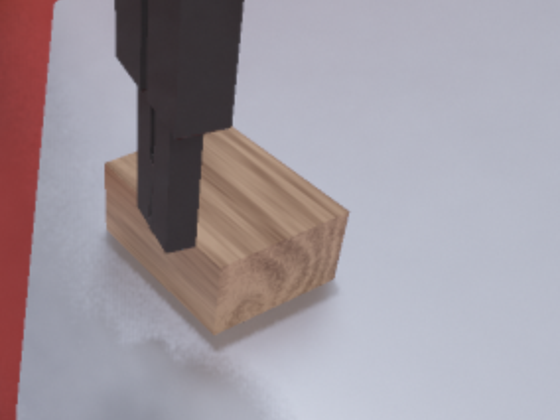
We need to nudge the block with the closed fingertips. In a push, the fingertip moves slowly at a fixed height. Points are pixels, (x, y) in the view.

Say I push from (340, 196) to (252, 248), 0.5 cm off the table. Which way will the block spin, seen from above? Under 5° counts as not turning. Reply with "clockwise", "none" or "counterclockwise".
clockwise
